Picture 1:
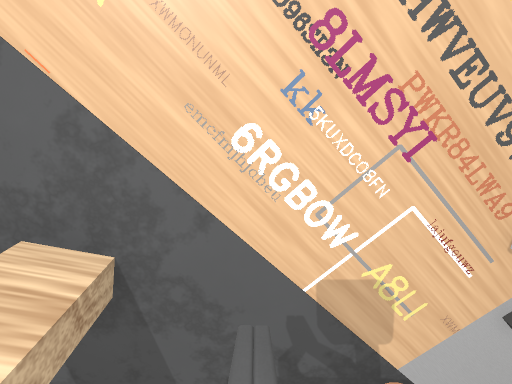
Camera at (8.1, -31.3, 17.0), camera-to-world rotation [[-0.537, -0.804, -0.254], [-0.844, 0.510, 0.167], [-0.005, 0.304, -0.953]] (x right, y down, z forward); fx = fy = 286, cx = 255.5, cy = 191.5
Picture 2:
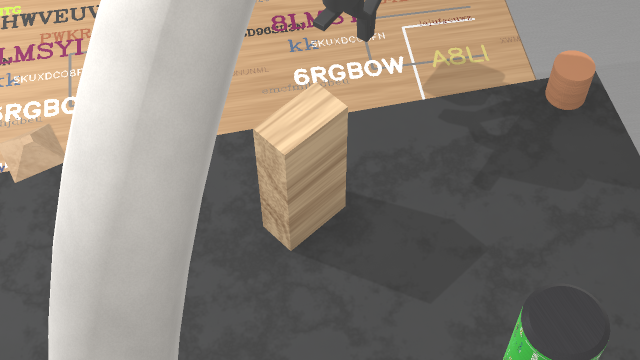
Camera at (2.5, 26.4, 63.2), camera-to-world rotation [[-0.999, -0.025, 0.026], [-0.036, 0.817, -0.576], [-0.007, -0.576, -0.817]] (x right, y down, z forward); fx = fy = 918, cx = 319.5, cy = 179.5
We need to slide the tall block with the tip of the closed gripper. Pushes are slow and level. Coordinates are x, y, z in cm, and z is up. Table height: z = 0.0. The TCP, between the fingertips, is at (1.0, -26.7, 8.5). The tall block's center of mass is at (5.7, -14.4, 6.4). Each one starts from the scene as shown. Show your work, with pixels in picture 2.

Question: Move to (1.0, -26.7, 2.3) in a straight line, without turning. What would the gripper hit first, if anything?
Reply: Path of the gripper's tip: (365, 35) to (363, 85)
Height above the table: 8.5 cm to 2.3 cm
Nothing is in the way.
Answer: Nothing

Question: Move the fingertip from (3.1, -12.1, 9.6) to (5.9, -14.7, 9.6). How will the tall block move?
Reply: Center of mass: (302, 170)
Path: (335, 172) to (298, 142)
The push is 9.6 cm up, and the edge of the base is 1.6 cm past the center of mass.
Tipping takes table friction over about 0.2, and most tables have more.
Answer: It starts to tip over.
